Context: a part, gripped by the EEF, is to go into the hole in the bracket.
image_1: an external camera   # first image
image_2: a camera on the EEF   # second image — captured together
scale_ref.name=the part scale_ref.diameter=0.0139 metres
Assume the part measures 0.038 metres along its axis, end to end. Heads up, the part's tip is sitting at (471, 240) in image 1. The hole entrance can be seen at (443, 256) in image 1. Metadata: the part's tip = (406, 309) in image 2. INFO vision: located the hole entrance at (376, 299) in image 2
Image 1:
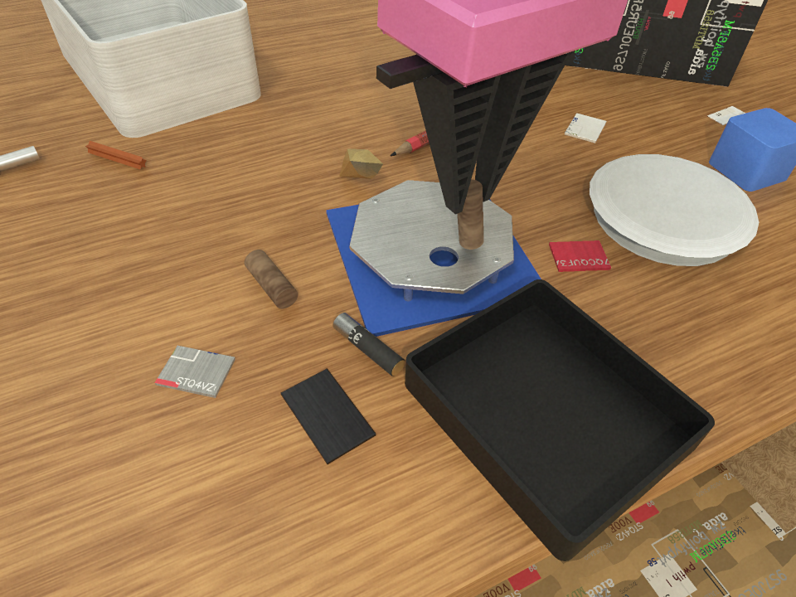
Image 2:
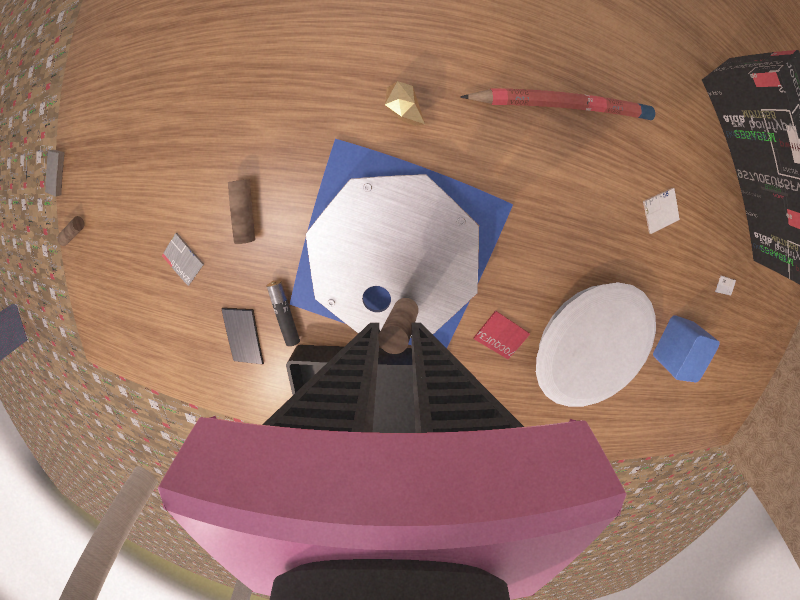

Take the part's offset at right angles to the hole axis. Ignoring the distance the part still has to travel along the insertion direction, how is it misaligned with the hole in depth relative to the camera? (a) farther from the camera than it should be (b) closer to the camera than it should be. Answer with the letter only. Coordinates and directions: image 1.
a
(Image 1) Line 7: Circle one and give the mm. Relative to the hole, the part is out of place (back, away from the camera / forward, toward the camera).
Back, away from the camera, 9.4 mm
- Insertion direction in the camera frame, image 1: [-0.02, 0.67, 0.74]
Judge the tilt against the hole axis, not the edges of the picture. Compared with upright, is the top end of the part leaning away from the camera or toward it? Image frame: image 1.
toward
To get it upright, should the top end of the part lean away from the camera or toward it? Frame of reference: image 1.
away
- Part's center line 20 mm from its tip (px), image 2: (399, 324)
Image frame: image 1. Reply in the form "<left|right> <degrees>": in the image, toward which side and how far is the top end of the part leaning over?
left 8
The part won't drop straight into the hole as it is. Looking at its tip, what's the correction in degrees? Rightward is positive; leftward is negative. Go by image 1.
-8°
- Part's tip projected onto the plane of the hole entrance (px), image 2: (406, 305)
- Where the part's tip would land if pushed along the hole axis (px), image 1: (470, 248)
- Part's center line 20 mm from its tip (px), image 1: (470, 213)
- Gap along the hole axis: 5.8 mm
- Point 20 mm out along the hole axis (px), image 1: (446, 229)
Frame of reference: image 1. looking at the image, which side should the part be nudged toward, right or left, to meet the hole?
left
